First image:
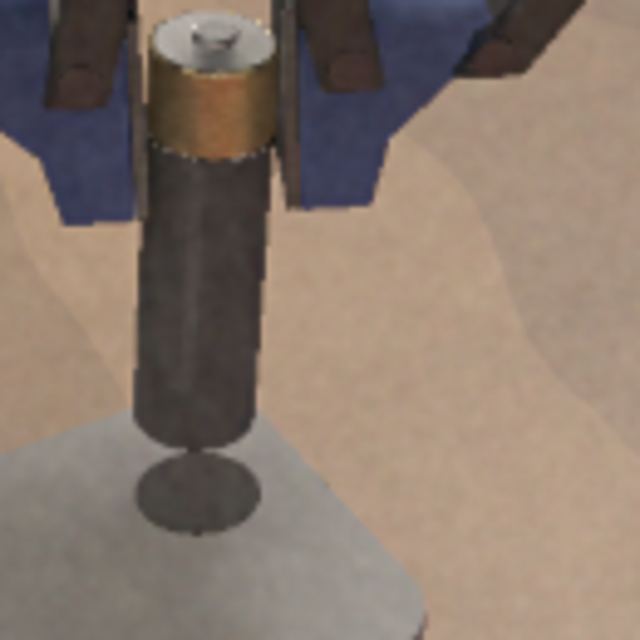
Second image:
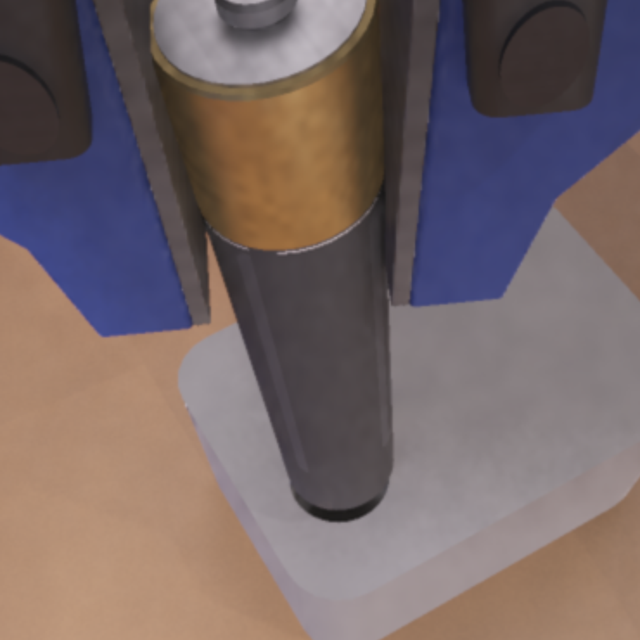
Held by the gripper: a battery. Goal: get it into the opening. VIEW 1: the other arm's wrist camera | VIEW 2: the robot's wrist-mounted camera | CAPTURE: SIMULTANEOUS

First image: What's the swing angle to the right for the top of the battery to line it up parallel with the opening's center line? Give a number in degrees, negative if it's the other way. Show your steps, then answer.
Leading end at (193, 415)
50 mm back along its center line: (214, 40)
If it were straight, that would be at (186, 42)
The difference has a component of 28.4 px to the right
At about 9.39 px/mm, that's 28.4 / 9.39 = 3.0 mm
Its top leans asin(3.0 / 50) = 3° that way, so its leading end points to the left
=> -3

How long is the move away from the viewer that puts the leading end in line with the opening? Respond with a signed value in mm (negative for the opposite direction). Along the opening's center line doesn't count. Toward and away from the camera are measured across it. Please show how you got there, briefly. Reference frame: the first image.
The first image: leading end at (193, 415), opening at (198, 492)
The second image: leading end at (340, 462), opening at (339, 477)
Let g be the gap along the axis, d the offset away from the first image's camera, and s the offset to the right in the first image
s ≈ -0.4 mm
In the first image it looks 8.9 mm out along the axis: 0.76 g + 0.65 d = 8.9
In the second image it looks 1.9 mm out along the axis: 0.52 g - 0.86 d + 0.02 s = 1.9
Solving: g = 9.0 mm, d = 3.2 mm
=> -3.2

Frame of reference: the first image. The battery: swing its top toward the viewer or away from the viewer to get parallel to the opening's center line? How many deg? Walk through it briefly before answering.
Leading end at (193, 415)
50 mm back along its center line: (214, 40)
If it were straight, that would be at (186, 42)
The difference has a component of 1.8 px away from the viewer
At about 4.66 px/mm, that's 1.8 / 4.66 = 0.4 mm
Its top leans asin(0.4 / 50) = 0° that way
=> 0°
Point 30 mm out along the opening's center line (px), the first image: (194, 282)
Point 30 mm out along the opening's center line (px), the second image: (328, 323)
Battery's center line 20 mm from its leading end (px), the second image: (321, 357)
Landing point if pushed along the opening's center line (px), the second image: (342, 496)
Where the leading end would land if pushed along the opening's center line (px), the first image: (194, 475)
